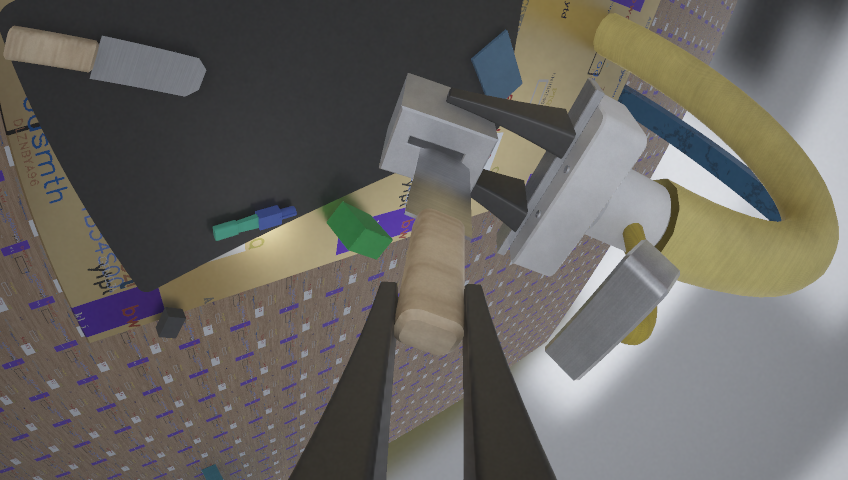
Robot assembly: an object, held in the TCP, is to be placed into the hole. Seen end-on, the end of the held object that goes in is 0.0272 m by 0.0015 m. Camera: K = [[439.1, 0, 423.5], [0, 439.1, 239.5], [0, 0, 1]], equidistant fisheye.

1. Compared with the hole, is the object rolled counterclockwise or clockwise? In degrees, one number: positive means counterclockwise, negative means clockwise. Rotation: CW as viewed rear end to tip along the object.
-3
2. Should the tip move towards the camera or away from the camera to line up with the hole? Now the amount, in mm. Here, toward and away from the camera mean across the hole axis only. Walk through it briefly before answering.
Tip at (445, 154), hole at (435, 149)
Gap along the axis ≈ 1.6 mm
Pushed straight in, it lands at (445, 152)
Its miss has a component of 3.8 px away from the camera
Scale that way ≈ 1.65 px/mm
Offset = 3.8 / 1.65 = 2.3 mm
Answer: towards, 2.3 mm
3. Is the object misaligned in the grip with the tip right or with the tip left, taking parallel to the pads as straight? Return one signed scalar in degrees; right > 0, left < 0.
3
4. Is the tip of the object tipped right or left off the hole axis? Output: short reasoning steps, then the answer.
Tip at (445, 154)
50 mm back along its center line: (441, 197)
If it were straight, that would be at (446, 212)
The difference has a component of 4.8 px left
At about 2.35 px/mm, that's 4.8 / 2.35 = 2.0 mm
Its rear end leans asin(2.0 / 50) = 2° that way, so its tip points right
Answer: right
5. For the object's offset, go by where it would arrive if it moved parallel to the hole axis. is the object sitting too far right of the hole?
yes
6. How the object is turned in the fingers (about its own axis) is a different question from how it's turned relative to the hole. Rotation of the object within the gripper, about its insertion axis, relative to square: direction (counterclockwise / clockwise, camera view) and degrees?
clockwise, 22°
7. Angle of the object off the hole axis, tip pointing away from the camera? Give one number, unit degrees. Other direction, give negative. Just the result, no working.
9
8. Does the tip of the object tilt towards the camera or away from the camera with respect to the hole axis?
away
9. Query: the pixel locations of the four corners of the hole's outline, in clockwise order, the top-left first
(409, 136), (464, 154), (460, 161), (407, 143)
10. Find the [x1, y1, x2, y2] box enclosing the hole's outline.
[407, 136, 464, 161]
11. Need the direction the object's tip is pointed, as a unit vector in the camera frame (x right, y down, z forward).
[0.08, -0.53, 0.84]
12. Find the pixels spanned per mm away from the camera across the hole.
1.7
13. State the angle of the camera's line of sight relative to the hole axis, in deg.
29°
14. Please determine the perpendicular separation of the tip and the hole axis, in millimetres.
5.4 mm
